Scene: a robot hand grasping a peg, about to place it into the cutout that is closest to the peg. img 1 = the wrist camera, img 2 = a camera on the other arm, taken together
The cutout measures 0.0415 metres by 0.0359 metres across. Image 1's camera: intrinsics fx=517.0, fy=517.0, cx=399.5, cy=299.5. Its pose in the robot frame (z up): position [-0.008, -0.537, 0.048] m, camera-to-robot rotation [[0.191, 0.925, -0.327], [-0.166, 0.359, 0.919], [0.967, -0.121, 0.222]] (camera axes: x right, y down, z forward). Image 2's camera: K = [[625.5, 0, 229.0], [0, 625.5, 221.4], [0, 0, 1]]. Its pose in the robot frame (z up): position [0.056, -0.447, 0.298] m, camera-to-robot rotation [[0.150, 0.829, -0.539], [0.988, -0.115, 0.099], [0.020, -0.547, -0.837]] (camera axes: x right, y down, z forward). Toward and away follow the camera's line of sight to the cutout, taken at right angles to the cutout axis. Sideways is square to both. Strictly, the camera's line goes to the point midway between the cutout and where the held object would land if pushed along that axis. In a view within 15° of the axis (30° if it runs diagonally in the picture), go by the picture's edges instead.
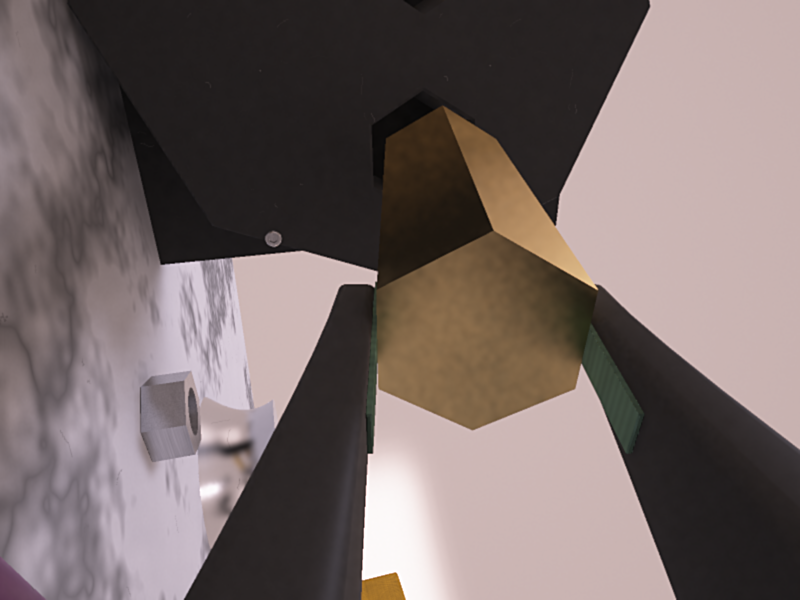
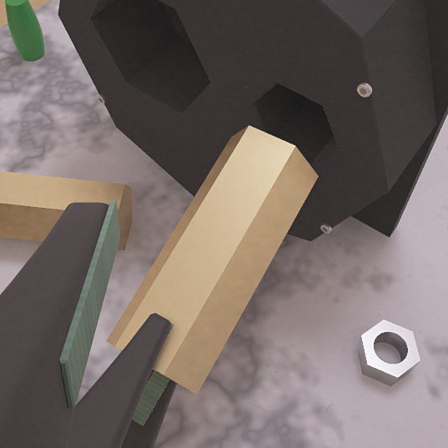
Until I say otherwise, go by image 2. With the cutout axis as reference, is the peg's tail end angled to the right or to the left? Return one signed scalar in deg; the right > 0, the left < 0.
10.0

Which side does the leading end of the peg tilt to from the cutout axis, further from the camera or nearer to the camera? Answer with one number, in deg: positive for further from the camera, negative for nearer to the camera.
-11.5

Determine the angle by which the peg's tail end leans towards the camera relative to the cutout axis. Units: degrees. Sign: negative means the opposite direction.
-11.5

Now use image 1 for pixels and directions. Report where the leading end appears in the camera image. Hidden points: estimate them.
[439, 170]

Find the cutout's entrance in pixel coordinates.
[423, 154]

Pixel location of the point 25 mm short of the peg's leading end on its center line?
[446, 196]

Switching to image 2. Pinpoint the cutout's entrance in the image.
[293, 126]

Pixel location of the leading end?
[273, 156]

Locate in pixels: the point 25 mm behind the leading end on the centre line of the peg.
[243, 207]

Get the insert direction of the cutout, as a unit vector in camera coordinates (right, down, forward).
[0.58, -0.68, 0.46]

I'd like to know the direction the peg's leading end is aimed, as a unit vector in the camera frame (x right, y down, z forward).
[0.49, -0.83, 0.26]

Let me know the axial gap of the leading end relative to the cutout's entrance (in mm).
18.2

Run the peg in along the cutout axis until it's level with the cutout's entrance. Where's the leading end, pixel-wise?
[297, 128]

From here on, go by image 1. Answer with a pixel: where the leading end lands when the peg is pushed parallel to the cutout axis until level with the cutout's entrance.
[423, 160]

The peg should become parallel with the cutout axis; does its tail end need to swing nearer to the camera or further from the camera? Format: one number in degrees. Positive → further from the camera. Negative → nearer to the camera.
9.5

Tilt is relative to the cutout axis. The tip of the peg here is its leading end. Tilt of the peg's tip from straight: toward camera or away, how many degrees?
Away, 9.5°
